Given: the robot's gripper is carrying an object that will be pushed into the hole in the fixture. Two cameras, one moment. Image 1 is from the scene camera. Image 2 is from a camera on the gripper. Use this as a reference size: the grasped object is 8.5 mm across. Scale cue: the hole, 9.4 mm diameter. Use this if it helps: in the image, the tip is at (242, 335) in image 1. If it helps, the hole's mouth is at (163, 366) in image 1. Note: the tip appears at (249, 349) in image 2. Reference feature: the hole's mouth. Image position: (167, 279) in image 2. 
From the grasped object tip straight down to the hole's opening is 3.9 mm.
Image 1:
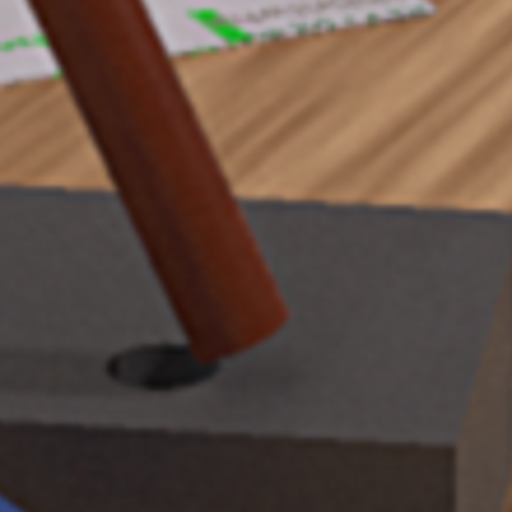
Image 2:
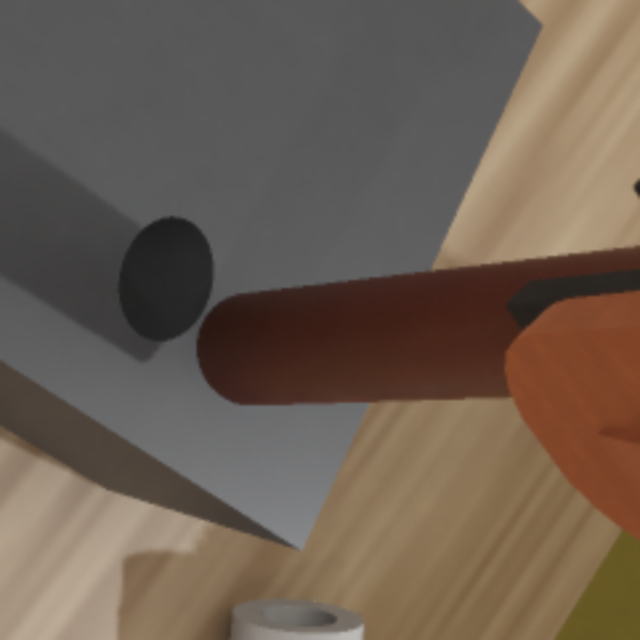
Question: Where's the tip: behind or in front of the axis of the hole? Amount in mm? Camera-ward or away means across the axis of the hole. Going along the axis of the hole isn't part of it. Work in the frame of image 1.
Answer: in front, 3 mm
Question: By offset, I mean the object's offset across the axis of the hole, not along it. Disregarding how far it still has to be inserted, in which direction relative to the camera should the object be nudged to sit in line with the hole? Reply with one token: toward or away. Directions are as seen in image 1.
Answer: away
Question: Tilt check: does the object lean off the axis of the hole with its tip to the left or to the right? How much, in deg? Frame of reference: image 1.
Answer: right, 24°
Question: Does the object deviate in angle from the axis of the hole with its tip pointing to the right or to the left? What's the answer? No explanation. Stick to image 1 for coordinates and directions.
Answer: right
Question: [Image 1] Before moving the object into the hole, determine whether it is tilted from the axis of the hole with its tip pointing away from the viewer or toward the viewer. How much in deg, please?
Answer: toward, 6°
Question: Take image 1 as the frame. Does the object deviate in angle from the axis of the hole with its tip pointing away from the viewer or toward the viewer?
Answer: toward
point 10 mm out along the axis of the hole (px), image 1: (162, 253)
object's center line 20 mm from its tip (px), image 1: (140, 118)
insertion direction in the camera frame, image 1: [-0.04, 0.96, 0.28]
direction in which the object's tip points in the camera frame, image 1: [0.38, 0.90, 0.22]
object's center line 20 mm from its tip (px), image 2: (364, 340)
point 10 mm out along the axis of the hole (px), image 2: (262, 302)
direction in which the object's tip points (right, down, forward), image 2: [-0.54, 0.00, 0.84]
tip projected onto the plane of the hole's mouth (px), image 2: (213, 340)
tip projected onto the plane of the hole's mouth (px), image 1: (242, 379)
